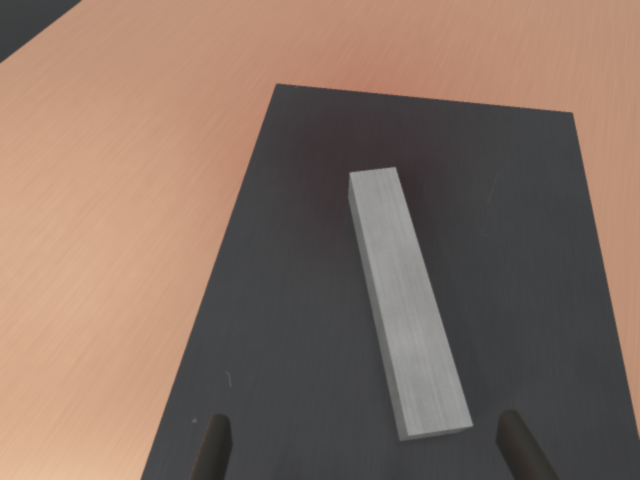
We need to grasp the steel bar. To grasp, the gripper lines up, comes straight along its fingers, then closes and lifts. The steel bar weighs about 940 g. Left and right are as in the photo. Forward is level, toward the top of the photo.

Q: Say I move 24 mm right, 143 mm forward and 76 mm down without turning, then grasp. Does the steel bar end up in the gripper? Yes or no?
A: No

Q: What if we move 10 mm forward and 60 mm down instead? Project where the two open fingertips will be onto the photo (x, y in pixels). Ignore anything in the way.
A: (263, 422) and (441, 420)

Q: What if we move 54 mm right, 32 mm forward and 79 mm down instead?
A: (381, 377) and (536, 375)

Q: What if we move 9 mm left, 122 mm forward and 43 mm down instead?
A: (256, 188) and (398, 185)

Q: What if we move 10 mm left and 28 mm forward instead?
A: (209, 335) and (444, 331)

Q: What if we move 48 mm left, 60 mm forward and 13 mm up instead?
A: (98, 231) and (323, 227)

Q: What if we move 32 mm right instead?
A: (346, 432) and (613, 428)

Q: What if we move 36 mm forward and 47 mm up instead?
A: (207, 237) and (533, 230)

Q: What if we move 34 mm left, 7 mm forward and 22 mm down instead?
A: (146, 418) and (367, 415)
